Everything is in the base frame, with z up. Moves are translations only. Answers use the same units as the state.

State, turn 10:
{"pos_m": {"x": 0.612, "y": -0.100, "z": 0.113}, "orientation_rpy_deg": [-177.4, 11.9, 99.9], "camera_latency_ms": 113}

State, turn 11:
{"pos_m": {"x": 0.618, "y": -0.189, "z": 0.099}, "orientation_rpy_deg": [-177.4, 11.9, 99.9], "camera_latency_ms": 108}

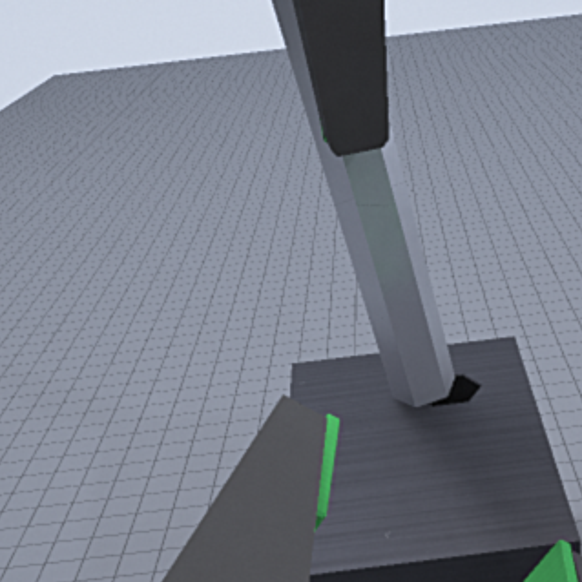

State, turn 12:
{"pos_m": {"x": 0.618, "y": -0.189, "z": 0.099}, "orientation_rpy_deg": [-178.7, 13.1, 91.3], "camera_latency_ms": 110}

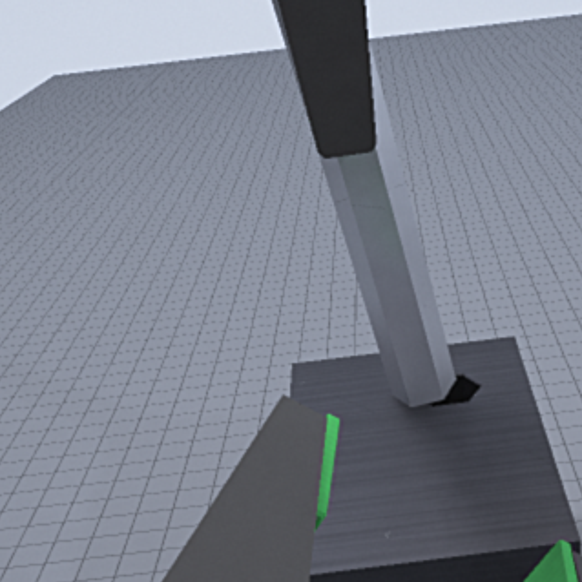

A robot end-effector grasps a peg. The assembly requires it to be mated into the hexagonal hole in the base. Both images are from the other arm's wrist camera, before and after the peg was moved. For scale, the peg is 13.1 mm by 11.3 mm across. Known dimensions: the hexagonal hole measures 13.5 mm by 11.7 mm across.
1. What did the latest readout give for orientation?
[-178.7, 13.1, 91.3]

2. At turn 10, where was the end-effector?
{"x": 0.612, "y": -0.100, "z": 0.113}

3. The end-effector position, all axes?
{"x": 0.618, "y": -0.189, "z": 0.099}
